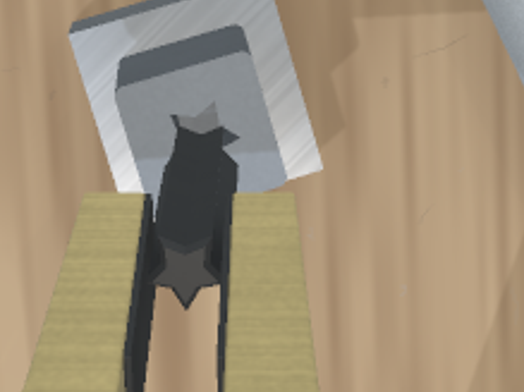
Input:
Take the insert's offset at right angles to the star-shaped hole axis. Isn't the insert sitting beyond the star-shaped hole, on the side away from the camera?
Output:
No
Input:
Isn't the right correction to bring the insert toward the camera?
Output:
No
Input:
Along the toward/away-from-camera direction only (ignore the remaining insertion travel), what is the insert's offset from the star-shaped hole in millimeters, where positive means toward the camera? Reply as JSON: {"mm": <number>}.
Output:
{"mm": 1}
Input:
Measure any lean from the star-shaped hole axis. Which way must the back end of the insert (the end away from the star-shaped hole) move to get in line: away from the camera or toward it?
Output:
Toward it
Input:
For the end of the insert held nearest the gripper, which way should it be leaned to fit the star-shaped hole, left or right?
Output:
right
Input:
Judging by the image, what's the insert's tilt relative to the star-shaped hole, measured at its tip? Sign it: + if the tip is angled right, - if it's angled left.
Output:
5.5°
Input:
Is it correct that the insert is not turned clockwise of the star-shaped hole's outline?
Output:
No
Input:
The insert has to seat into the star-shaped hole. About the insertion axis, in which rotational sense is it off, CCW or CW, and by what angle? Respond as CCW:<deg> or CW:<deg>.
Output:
CW:15.6
